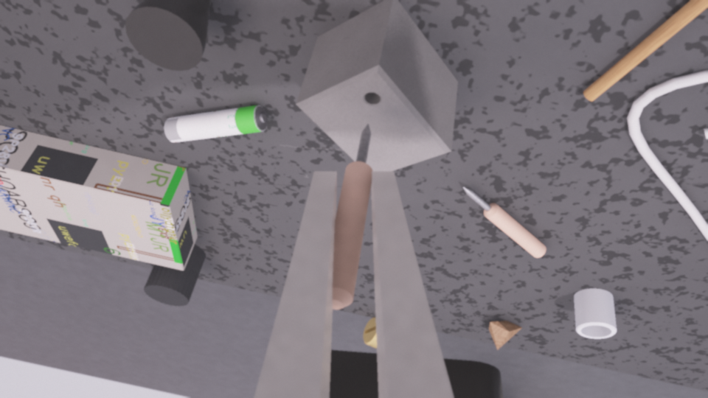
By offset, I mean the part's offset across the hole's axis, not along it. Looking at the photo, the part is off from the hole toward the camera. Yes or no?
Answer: No
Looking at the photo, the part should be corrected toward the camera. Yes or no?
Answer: Yes
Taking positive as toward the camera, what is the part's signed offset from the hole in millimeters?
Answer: -3 mm
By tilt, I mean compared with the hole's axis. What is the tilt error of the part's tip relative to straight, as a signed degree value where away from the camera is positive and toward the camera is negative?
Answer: +8°
